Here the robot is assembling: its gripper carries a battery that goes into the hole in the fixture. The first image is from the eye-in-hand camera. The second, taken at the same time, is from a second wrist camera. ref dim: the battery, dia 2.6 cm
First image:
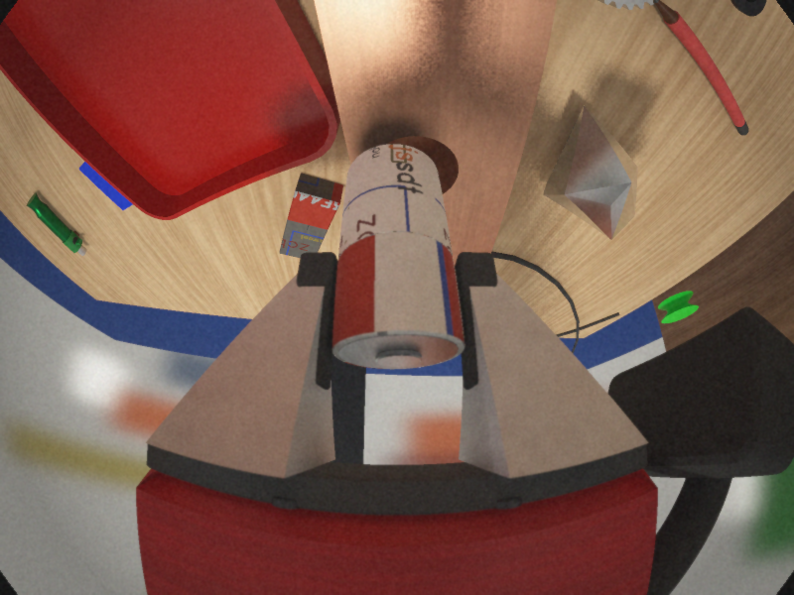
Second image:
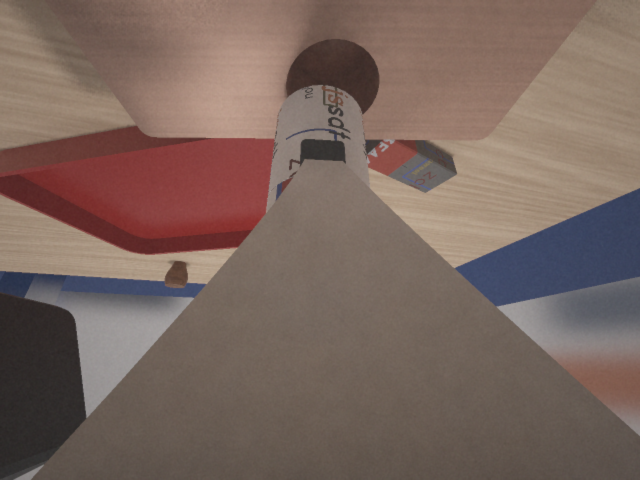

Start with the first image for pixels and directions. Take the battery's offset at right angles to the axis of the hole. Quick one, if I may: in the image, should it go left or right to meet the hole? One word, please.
right
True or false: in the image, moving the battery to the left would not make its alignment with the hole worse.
False
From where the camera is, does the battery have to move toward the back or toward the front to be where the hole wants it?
back
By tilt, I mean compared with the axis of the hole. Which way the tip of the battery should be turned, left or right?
It should be turned to the right.
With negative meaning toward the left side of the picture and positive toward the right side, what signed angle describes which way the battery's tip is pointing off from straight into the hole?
-2°
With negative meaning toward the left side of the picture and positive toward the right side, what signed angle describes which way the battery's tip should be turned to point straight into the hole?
+2°
